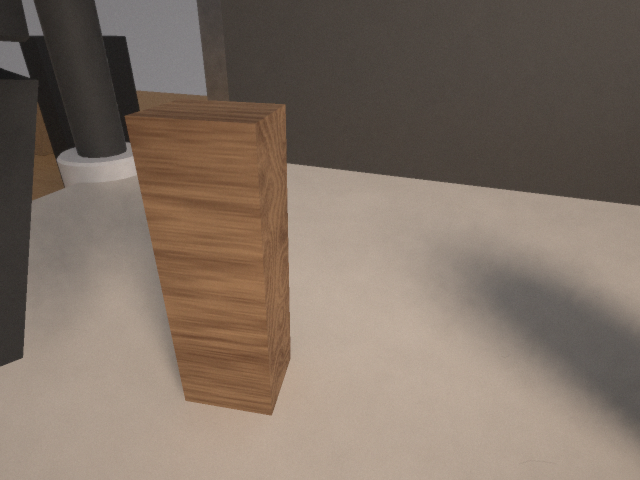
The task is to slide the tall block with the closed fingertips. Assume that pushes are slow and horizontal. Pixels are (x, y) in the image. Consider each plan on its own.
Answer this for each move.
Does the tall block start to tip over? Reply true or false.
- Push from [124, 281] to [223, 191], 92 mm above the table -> true
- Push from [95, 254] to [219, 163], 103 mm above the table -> true
